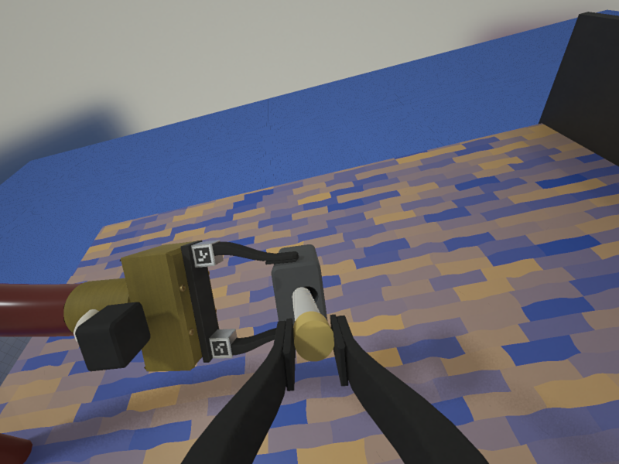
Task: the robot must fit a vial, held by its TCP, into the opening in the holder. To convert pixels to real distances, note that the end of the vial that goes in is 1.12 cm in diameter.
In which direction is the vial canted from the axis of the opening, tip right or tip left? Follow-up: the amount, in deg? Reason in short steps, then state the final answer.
Tip at [301, 296]
50 mm back along its center line: [308, 320]
If it were straight, that would be at [302, 339]
The difference has a component of 7.1 px right
At about 2.41 px/mm, that's 7.1 / 2.41 = 2.9 mm
Its back end leans asin(2.9 / 50) = 3° that way, so its tip points left
So: Left, 3°

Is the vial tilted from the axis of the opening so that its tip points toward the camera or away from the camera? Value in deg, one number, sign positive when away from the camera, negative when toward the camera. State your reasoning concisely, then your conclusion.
If it were straight, the vial would be seen about 20° from end-on
It's seen about 12° from end-on
Its back end leans 20 - 12 = 8° toward the camera, so its tip points away from the camera
So: 8

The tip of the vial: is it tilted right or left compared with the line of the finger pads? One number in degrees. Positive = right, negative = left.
-4

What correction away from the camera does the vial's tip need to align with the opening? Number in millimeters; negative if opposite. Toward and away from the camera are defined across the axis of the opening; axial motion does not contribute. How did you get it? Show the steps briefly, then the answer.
Tip at [301, 296], opening at [307, 296]
Gap along the axis ≈ 28.3 mm
Pushed straight in, it lands at [301, 281]
Its miss has a component of 15.4 px toward the camera
Scale that way ≈ 1.39 px/mm
Offset = 15.4 / 1.39 = 11.1 mm
So: 11.1
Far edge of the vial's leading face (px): [302, 305]
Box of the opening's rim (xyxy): [296, 286, 318, 307]
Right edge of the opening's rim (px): [318, 296]
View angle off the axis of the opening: 21°
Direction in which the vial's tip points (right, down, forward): [-0.06, 0.03, 1.00]
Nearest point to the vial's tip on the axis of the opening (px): [308, 313]
